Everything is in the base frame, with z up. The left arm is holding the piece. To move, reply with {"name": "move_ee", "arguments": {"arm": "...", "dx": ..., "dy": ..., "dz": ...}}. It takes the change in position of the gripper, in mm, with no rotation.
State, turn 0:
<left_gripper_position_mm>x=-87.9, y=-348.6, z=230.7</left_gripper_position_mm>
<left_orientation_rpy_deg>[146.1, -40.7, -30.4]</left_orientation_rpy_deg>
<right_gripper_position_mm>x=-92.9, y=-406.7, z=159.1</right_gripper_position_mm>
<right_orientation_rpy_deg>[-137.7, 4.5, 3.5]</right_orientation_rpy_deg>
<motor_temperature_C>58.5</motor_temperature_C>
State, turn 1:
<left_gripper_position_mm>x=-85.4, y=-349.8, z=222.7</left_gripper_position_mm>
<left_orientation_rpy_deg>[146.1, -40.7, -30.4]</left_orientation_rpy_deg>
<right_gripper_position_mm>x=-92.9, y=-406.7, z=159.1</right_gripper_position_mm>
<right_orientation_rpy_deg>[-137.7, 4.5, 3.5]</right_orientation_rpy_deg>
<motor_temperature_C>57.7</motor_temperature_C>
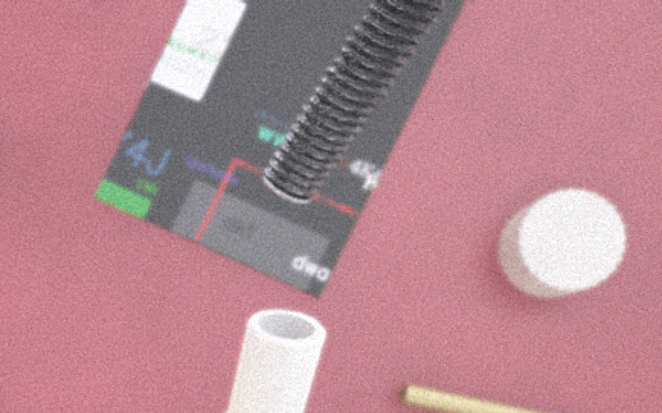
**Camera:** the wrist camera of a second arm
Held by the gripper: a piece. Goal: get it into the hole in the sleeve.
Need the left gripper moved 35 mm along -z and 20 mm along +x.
{"name": "move_ee", "arguments": {"arm": "left", "dx": 20.0, "dy": 0.0, "dz": -35.0}}

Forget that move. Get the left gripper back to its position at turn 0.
{"name": "move_ee", "arguments": {"arm": "left", "dx": -2.5, "dy": 1.2, "dz": 8.0}}
